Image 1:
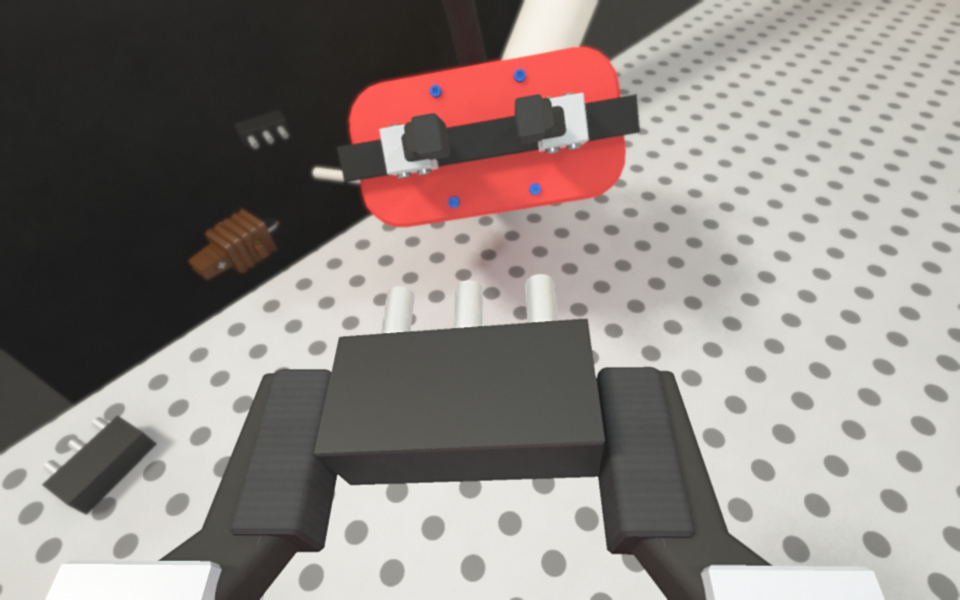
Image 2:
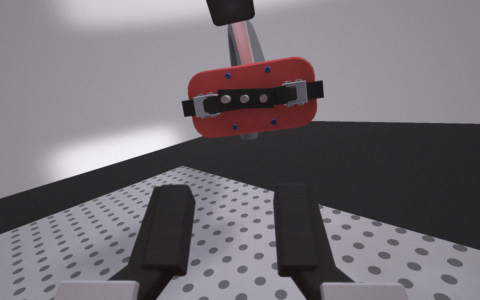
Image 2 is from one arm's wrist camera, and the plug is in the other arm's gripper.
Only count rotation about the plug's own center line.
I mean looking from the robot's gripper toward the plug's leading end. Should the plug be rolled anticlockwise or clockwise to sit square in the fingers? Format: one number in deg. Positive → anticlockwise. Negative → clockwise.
-6.5

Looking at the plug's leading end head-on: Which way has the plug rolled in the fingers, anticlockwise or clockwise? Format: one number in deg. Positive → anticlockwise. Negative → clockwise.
-6.5

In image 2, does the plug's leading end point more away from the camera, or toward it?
Toward
